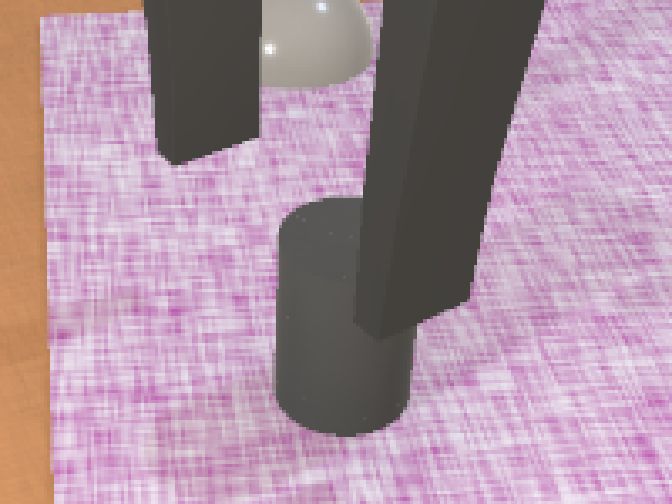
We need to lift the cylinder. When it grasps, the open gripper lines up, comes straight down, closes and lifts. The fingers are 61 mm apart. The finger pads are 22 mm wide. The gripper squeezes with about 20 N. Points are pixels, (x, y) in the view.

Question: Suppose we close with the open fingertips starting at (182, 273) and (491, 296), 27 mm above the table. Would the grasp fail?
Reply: No.
